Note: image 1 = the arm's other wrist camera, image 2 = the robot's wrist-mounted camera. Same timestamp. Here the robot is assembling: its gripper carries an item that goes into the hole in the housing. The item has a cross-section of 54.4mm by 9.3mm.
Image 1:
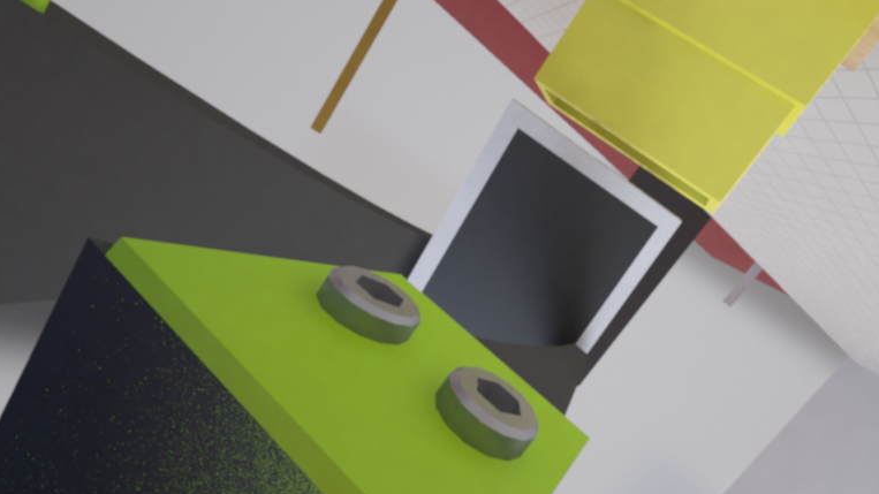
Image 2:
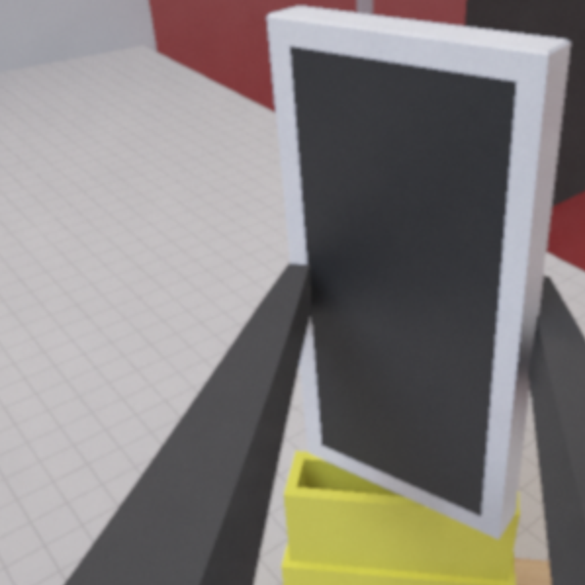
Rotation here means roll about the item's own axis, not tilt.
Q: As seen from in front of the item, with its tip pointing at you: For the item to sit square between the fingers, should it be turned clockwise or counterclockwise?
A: Clockwise
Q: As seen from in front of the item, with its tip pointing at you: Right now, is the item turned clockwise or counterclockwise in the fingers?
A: Counterclockwise
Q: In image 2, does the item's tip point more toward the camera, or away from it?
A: Away
